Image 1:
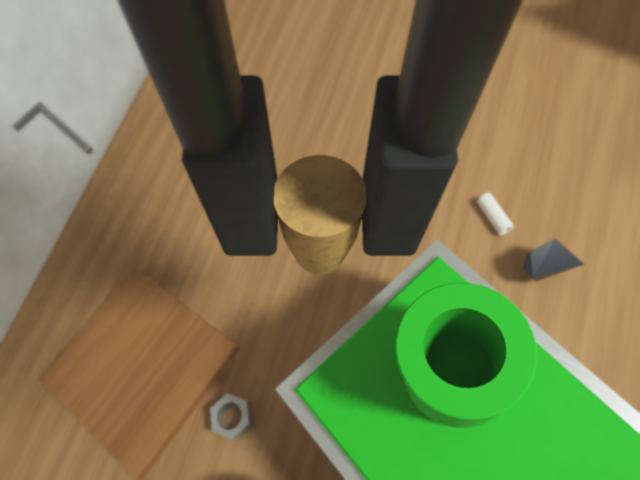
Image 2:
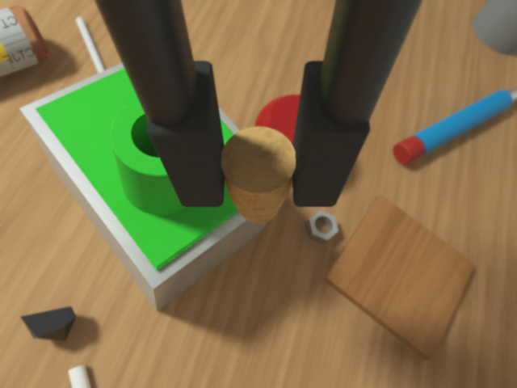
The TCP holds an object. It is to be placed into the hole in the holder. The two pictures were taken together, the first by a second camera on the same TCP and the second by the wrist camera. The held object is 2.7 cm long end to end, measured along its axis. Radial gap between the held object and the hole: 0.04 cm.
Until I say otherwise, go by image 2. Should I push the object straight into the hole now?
Not yet. Tilt the object's upper end 12° right, pivoting on its tip. Shift the object 34.2 mm left and 20.1 mm farther from the camera. Then push it straight in.
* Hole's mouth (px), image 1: (464, 346)
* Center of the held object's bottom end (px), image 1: (319, 249)
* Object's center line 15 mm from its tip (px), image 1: (319, 222)
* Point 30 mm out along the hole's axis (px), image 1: (474, 310)
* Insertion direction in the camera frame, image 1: [0.21, 0.40, 0.89]
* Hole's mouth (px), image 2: (159, 133)
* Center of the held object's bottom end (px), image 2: (258, 202)
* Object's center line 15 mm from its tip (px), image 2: (258, 181)
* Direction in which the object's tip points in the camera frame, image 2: [0.00, 0.41, 0.91]
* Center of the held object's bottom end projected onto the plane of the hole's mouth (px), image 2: (254, 209)
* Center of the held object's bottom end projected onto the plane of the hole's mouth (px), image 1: (324, 257)
